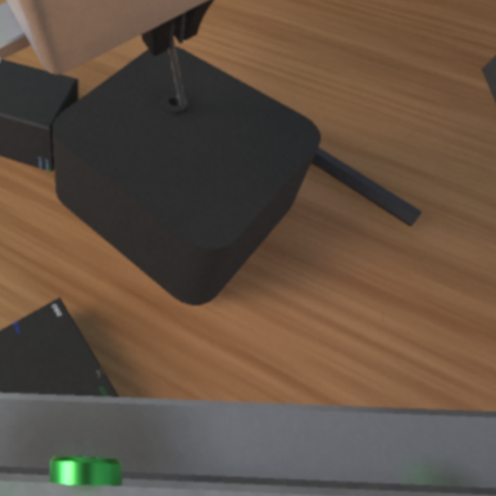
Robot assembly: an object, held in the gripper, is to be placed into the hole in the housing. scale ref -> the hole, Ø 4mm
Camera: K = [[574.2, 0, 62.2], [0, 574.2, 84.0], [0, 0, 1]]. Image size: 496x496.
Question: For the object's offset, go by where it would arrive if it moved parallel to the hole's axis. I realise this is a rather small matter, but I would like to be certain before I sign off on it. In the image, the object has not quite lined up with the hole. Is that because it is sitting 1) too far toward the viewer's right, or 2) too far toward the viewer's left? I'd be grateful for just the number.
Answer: 1

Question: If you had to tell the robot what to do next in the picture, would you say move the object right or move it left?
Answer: I'd say move it left.

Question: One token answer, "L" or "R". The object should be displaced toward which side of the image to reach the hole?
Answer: L

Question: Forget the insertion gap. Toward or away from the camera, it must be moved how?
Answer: Away from the camera

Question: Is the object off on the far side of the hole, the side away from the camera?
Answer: No

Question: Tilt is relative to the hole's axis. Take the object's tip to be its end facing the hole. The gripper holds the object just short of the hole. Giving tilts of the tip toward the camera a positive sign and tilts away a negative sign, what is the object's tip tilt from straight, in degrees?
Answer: -8.4°

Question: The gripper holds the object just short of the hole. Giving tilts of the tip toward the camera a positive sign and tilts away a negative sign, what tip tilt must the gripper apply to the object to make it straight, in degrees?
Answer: +8.4°

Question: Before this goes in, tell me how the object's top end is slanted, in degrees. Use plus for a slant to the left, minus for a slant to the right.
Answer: +12.5°
